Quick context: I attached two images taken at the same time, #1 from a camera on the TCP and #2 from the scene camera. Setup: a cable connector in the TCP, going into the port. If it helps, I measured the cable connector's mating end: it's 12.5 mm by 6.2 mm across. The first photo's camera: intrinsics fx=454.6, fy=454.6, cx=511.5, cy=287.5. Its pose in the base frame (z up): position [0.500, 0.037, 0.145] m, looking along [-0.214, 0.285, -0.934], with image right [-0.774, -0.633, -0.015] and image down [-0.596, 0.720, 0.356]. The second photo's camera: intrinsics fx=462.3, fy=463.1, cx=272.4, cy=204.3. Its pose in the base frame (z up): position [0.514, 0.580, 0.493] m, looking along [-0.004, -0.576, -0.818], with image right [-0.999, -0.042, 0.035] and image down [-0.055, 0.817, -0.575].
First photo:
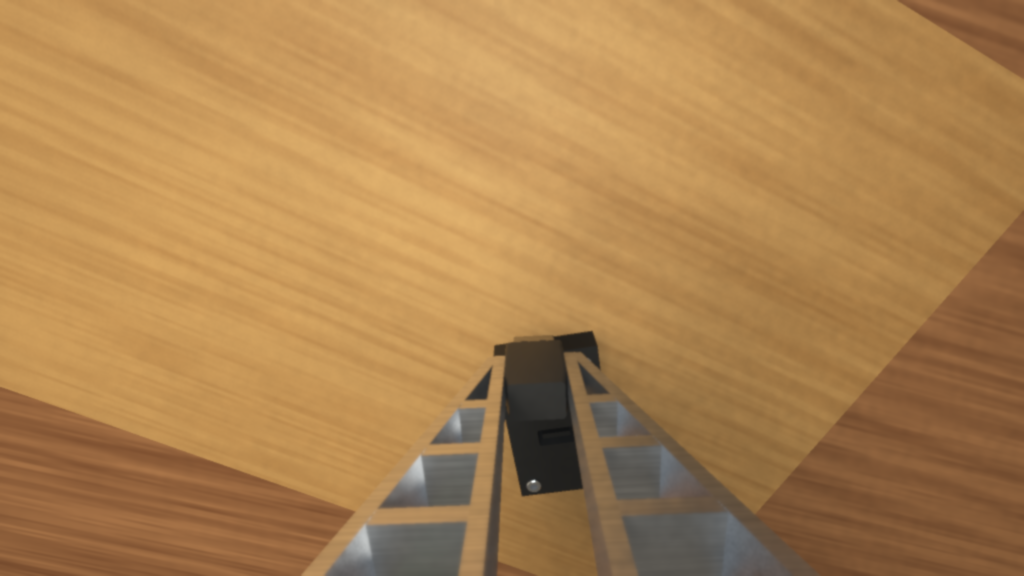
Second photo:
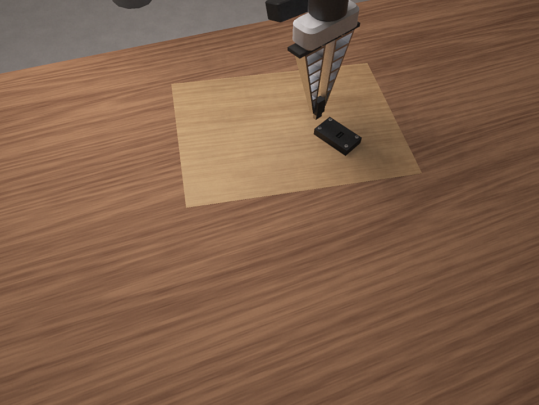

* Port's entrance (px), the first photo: x=556, y=436
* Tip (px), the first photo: x=533, y=344
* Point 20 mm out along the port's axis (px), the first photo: x=561, y=477
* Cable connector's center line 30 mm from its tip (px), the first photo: x=536, y=395
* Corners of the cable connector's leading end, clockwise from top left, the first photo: x=513, y=336, x=553, y=334, x=554, y=352, x=514, y=354
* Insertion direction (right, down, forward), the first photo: [0.02, -0.36, 0.93]
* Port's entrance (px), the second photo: x=339, y=134
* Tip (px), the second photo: x=317, y=117
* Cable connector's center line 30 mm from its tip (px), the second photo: x=319, y=100
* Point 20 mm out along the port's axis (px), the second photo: x=342, y=124
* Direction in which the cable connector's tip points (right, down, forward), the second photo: [0.00, 0.61, 0.80]
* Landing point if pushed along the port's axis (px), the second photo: x=316, y=120
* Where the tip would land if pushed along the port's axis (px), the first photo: x=533, y=334

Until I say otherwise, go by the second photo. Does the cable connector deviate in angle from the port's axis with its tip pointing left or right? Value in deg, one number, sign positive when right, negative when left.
2

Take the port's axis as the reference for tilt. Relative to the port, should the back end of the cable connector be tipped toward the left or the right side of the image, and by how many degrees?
Toward the right side, 2 degrees

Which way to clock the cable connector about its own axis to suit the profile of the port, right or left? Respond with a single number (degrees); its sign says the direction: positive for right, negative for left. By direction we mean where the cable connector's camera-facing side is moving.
6

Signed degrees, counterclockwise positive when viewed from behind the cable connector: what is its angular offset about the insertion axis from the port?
-6

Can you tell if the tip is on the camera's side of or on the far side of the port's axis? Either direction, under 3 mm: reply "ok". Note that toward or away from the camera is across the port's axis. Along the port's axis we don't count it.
Far side

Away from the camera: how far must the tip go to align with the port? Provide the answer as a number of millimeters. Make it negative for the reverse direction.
-20.3

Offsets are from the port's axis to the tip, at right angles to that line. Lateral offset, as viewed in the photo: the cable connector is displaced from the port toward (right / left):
Left

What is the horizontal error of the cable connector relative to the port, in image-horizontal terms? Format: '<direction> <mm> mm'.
left 36.5 mm
